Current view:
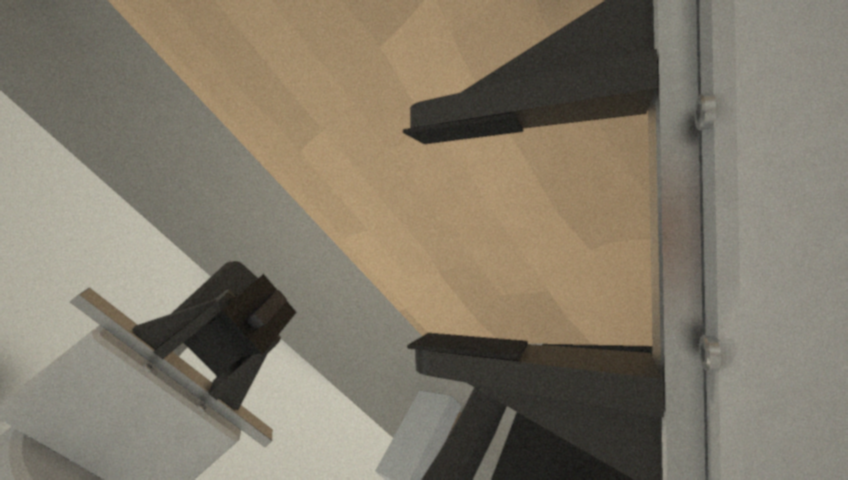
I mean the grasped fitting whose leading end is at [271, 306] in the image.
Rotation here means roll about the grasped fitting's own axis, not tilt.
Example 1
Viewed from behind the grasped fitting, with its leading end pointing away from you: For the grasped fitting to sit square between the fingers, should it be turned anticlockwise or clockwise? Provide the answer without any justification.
Clockwise

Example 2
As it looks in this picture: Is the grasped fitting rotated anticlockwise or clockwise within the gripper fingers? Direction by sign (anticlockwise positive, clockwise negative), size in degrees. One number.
-7

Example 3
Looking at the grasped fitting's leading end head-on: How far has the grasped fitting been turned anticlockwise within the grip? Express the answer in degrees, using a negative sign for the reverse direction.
-7

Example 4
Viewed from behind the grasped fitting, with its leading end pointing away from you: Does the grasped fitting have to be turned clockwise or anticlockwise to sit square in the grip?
Clockwise
